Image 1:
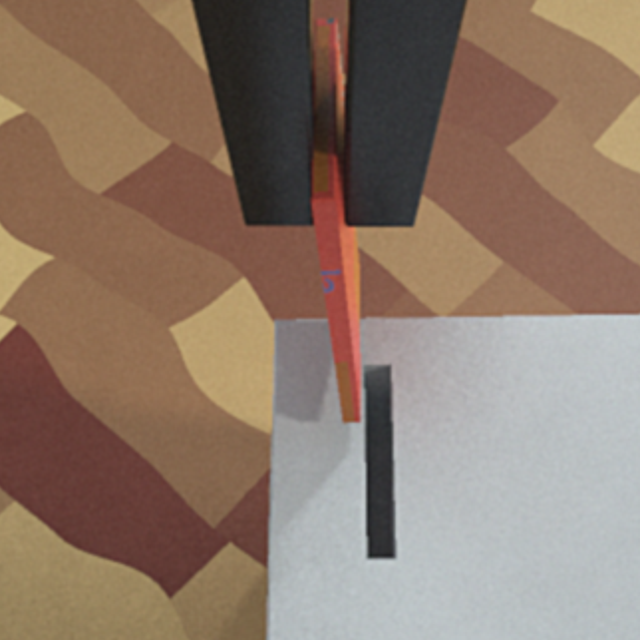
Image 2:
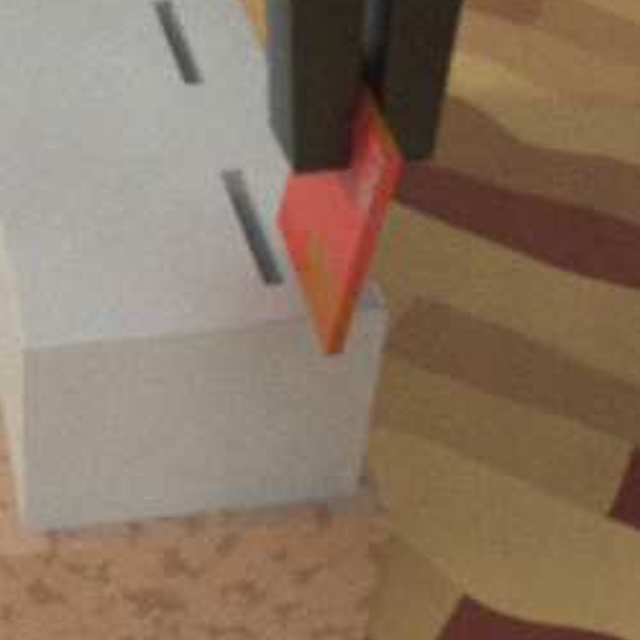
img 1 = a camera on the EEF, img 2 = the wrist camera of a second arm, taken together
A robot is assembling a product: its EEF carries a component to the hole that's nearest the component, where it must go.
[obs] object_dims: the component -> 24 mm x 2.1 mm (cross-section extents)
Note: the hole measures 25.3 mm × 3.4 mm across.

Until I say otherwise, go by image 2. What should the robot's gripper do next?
Swing the component's top 5° left and 4° to the far side, pivoting on its bottom. Shift the component 8.0 mm left and 13.1 mm to the far side. Then guide it straight in.

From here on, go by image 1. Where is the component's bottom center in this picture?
[351, 341]

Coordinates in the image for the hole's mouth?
[379, 457]

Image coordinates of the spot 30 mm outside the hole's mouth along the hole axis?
[383, 293]

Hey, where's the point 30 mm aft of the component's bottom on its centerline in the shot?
[326, 122]

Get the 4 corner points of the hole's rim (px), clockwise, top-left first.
[363, 364], [391, 364], [396, 558], [366, 559]

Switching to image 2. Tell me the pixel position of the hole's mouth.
[252, 224]

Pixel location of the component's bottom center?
[307, 286]

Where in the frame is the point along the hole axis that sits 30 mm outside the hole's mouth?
[273, 32]

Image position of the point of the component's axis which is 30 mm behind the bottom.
[357, 102]

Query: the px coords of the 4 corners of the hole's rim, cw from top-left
[219, 170], [242, 168], [289, 283], [264, 286]

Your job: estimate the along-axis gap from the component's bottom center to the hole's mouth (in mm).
1.4 mm

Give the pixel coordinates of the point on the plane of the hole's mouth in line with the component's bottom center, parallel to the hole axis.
[306, 294]

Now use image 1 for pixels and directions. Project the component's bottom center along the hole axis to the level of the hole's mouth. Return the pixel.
[351, 347]
